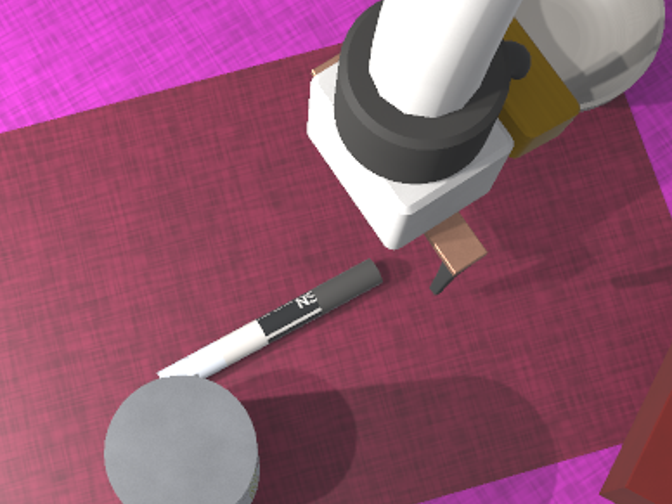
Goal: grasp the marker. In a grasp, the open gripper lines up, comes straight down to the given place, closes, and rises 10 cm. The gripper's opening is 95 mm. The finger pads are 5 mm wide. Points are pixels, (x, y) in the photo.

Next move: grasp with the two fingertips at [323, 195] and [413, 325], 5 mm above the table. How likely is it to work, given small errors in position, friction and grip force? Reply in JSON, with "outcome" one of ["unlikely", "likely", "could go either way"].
{"outcome": "could go either way"}
